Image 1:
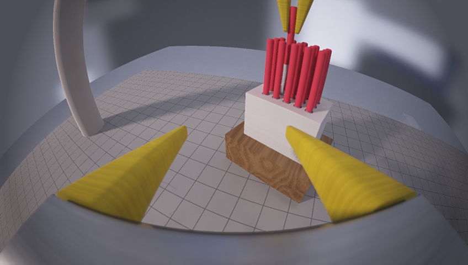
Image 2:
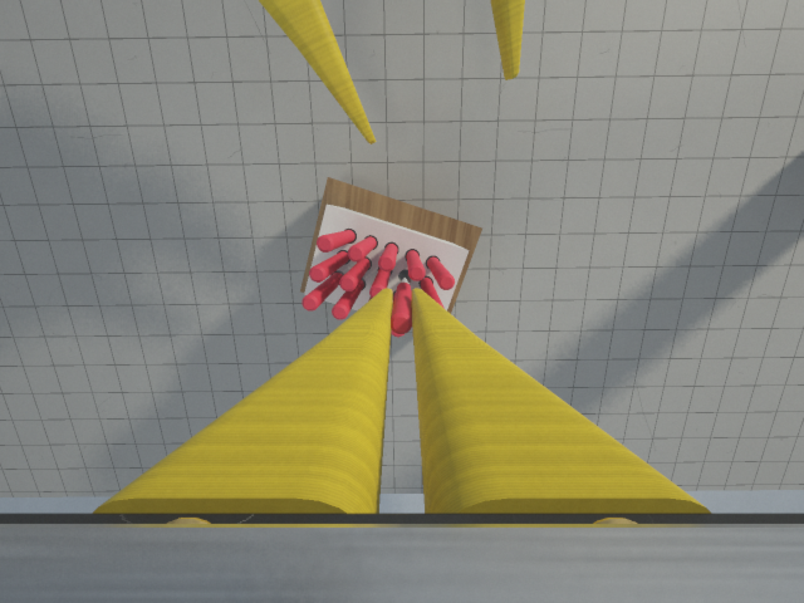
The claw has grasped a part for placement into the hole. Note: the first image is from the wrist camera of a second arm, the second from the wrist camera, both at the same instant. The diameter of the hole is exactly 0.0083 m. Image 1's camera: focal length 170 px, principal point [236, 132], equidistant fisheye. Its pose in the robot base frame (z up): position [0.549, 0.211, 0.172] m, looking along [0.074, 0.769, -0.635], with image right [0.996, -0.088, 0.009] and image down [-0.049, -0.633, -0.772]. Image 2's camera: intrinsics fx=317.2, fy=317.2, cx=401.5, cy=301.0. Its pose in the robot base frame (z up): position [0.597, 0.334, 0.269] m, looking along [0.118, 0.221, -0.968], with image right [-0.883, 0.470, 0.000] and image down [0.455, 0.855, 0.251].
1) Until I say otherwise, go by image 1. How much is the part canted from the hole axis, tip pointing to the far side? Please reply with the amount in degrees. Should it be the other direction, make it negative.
2
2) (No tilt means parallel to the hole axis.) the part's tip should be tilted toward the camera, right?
yes
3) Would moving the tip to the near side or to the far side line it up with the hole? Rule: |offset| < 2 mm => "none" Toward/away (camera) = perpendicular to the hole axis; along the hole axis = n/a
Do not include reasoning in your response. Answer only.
none
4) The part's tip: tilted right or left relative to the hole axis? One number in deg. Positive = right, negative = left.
-1
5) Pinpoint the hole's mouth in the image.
[281, 93]
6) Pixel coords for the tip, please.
[282, 92]
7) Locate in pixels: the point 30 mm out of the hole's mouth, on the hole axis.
[285, 66]
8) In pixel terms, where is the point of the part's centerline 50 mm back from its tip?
[289, 46]
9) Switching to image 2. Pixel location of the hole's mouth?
[405, 276]
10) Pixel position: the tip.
[404, 278]
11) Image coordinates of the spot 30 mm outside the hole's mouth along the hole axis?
[406, 288]
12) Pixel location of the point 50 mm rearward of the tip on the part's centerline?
[403, 297]
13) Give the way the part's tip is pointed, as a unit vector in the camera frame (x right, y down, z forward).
[0.02, -0.22, 0.98]
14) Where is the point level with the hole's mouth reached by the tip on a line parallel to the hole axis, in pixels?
[404, 278]
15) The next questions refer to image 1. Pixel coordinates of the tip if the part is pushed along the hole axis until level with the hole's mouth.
[282, 93]
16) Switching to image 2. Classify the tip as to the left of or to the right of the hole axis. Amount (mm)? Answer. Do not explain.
Left, 0.5 mm
